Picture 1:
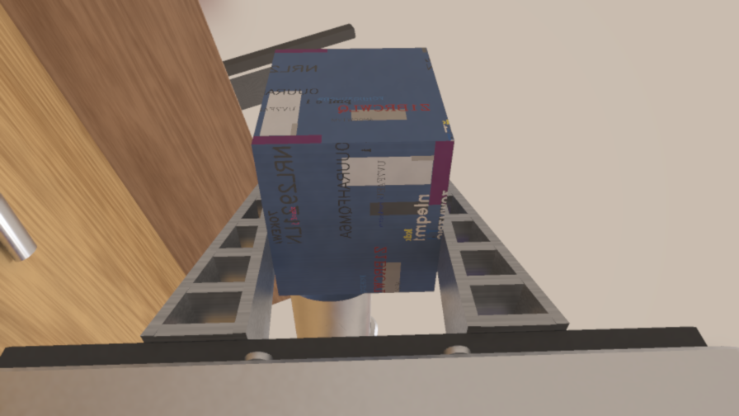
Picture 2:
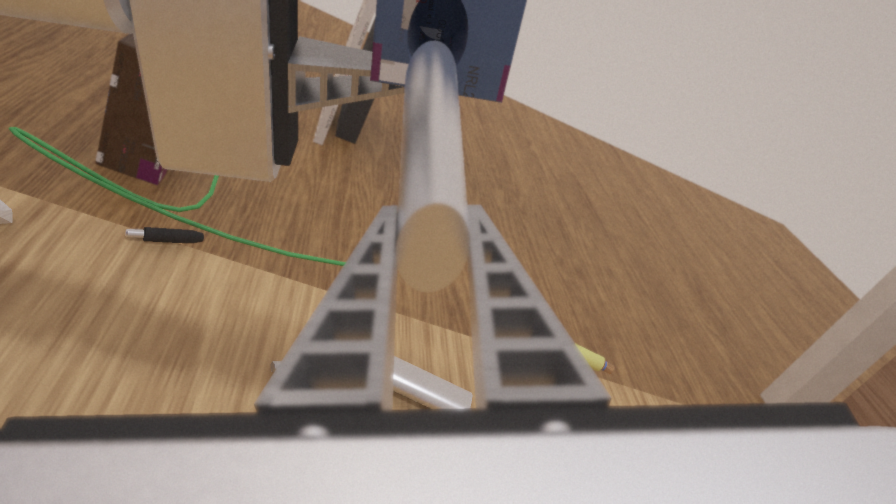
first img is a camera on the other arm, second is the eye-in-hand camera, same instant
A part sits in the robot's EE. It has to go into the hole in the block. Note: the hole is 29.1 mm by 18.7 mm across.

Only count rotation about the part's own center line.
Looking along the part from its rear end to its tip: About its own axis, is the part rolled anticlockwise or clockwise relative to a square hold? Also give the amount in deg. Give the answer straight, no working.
clockwise, 7°
